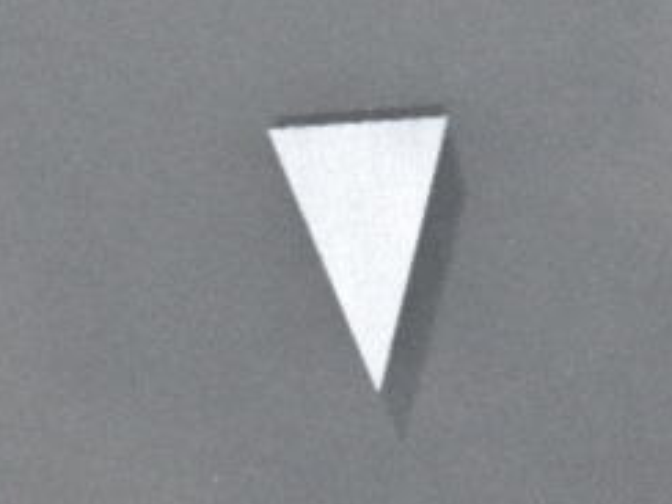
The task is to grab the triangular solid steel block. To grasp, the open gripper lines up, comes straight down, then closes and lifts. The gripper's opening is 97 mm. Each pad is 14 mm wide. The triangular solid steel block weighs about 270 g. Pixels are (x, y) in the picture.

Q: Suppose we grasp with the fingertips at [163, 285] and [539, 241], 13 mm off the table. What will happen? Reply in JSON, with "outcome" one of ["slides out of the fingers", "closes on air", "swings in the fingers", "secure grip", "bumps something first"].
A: {"outcome": "secure grip"}
